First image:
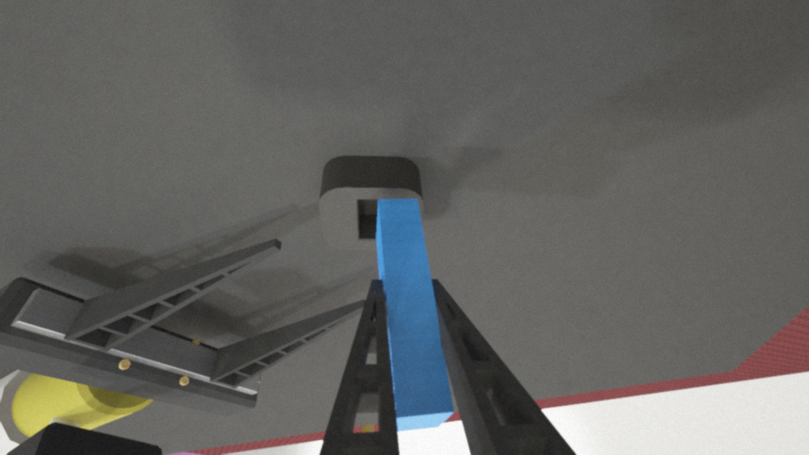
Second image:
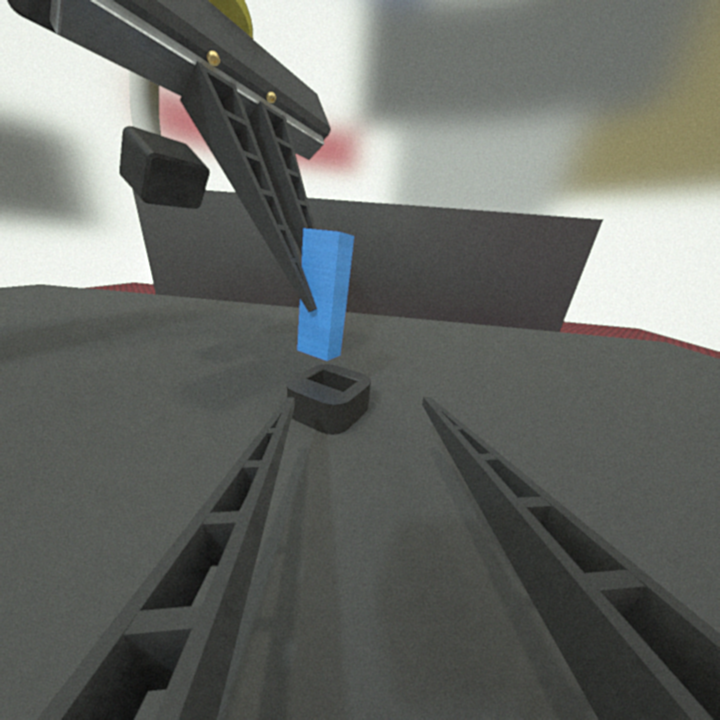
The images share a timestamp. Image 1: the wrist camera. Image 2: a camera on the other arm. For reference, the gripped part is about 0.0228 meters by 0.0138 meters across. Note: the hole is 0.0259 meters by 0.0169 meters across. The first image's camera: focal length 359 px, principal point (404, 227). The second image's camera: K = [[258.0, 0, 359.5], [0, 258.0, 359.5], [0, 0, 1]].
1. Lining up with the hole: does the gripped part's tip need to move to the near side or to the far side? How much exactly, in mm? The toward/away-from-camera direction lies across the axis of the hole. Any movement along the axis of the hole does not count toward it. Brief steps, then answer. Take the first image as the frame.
The first image: tip at (395, 219), hole at (378, 221)
The second image: tip at (319, 352), hole at (332, 379)
Let g be the gap along the axis, d the offset away from the first image's camera, and s the offset to the right in the first image
s ≈ 6.8 mm
In the first image it looks -0.7 mm out along the axis: 0.76 g + 0.65 d - 0.02 s = -0.7
In the second image it looks 16.2 mm out along the axis: 0.89 g - 0.23 d + 0.39 s = 16.2
Solving: g = 11.5 mm, d = -14.3 mm
So: far side, 14.3 mm
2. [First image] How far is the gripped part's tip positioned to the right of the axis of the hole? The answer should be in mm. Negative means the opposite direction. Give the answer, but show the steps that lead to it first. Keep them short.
Tip at (395, 219), hole at (378, 221)
Gap along the axis ≈ 11.5 mm
Pushed straight in, it lands at (394, 197)
Its miss has a component of 16.7 px right
Scale that way ≈ 2.45 px/mm
Offset = 16.7 / 2.45 = 6.8 mm
So: +6.8
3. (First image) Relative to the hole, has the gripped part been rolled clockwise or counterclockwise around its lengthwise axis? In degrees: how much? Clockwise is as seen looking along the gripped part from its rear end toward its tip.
clockwise, 1°
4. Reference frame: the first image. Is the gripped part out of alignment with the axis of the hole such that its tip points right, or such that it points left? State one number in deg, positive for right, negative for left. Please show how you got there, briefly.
Tip at (395, 219)
50 mm back along its center line: (411, 353)
If it were straight, that would be at (403, 352)
The difference has a component of 8.4 px right
At about 3.46 px/mm, that's 8.4 / 3.46 = 2.4 mm
Its rear end leans asin(2.4 / 50) = 3° that way, so its tip points left
So: -3
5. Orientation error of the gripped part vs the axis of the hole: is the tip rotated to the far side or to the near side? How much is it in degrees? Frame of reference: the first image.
near side, 2°
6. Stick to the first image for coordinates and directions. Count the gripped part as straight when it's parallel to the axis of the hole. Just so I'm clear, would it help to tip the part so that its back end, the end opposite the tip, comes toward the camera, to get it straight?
Yes
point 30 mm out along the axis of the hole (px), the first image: (379, 283)
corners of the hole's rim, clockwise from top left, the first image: (357, 200), (400, 200), (396, 239), (359, 239)
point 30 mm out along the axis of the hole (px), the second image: (334, 330)
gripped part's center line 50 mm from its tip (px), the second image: (326, 268)
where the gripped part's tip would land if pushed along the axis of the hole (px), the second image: (318, 369)
